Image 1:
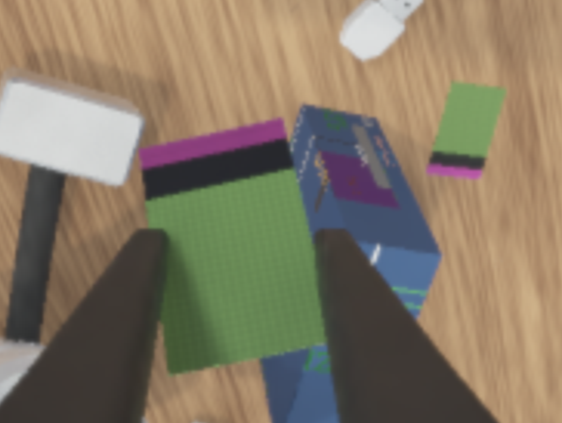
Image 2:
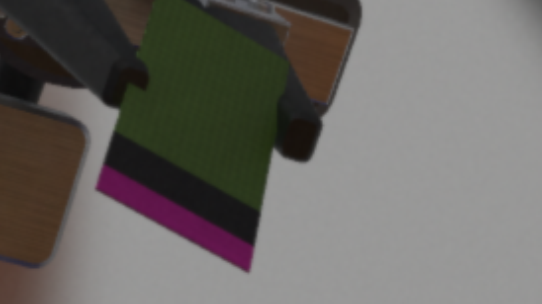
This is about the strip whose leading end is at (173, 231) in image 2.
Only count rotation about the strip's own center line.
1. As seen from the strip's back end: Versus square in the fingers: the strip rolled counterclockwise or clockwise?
Counterclockwise

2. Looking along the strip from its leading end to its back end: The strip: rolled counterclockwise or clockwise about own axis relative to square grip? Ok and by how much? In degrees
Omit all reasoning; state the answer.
Clockwise, 9°

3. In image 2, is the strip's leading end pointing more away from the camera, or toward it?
Toward
